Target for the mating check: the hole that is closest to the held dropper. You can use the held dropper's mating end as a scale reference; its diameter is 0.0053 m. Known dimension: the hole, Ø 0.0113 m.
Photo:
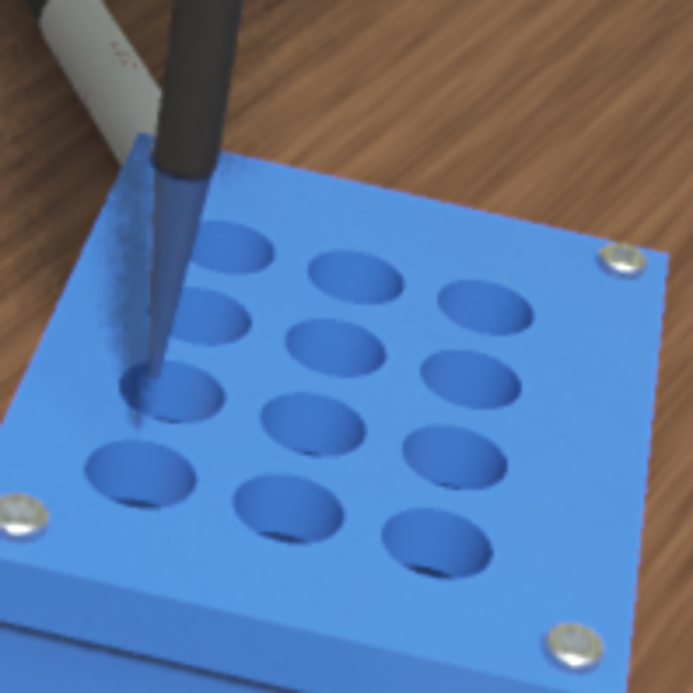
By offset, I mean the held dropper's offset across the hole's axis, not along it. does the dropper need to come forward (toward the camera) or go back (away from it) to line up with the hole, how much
back, 2.2 mm
